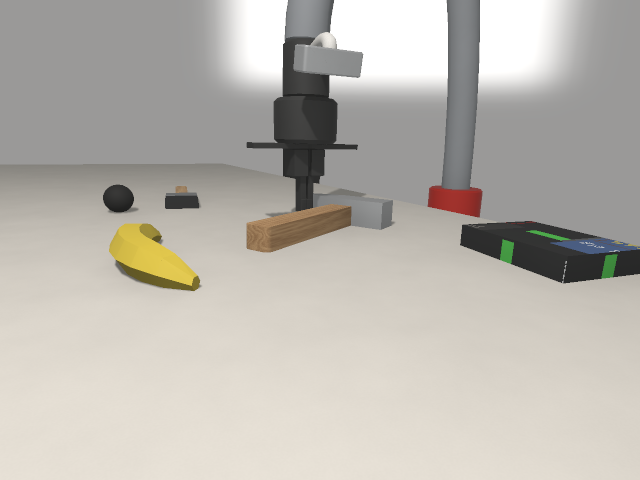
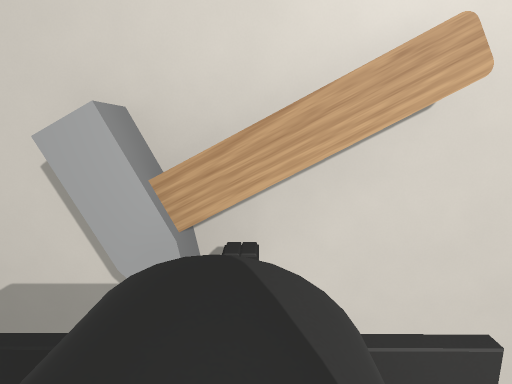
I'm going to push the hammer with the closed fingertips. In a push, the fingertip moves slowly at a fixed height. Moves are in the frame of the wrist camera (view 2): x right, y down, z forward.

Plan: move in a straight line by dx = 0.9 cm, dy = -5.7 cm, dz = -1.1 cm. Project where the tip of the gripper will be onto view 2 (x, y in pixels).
[259, 137]

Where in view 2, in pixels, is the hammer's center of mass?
[150, 203]

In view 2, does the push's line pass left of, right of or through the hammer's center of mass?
Right of it

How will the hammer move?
It slides, and turns counterclockwise by about 25° (seen from above).
